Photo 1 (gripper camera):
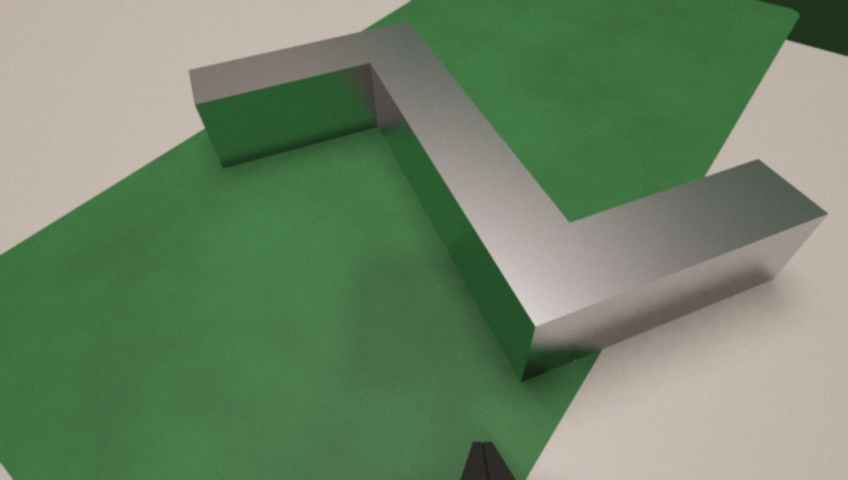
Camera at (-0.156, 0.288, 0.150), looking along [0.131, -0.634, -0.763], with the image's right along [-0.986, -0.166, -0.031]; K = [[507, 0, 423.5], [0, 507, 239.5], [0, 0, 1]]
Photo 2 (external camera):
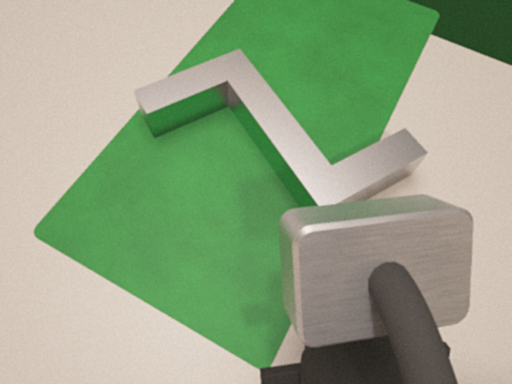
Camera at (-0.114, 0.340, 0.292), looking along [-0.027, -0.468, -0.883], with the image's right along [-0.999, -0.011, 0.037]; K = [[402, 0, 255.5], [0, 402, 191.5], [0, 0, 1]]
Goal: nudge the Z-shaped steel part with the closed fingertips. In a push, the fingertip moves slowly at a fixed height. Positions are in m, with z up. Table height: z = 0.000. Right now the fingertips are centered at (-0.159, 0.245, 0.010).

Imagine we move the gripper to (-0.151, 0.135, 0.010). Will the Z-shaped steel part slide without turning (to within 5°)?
No.

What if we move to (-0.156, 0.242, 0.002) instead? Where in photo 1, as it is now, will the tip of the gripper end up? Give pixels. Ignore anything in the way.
(468, 456)

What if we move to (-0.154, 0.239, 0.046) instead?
(470, 378)

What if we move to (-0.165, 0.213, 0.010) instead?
(511, 353)
